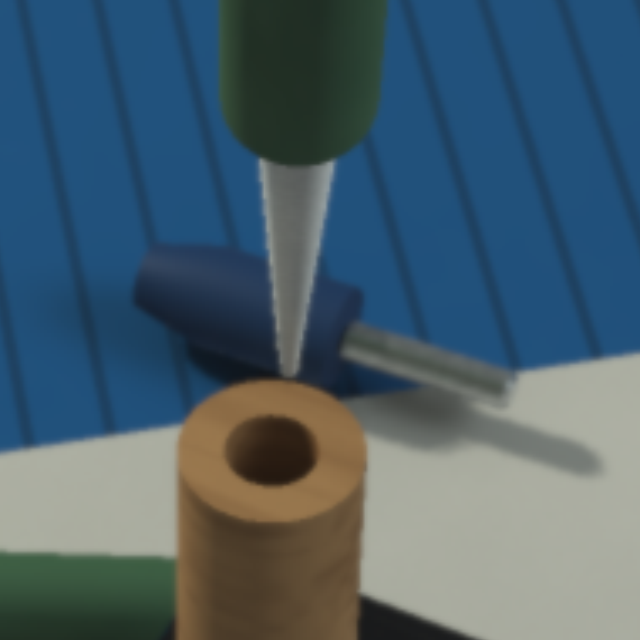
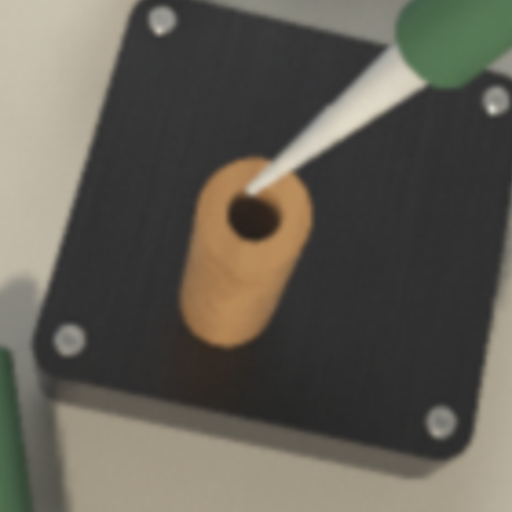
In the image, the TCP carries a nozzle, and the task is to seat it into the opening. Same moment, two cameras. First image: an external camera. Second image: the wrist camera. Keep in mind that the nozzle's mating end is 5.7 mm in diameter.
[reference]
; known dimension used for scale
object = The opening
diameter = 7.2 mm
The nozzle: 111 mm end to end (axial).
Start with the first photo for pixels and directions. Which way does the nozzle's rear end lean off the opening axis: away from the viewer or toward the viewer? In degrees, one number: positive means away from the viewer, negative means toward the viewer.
-20
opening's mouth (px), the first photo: [271, 450]
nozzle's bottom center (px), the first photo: [288, 370]
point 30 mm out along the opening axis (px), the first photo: [280, 165]
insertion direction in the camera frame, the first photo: [0.07, 0.65, 0.76]
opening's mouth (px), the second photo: [254, 214]
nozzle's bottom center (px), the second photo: [250, 190]
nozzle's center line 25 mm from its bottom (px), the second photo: [344, 115]
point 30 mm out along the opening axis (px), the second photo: [278, 142]
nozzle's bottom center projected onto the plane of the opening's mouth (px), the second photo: [245, 207]
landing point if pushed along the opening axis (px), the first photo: [286, 441]
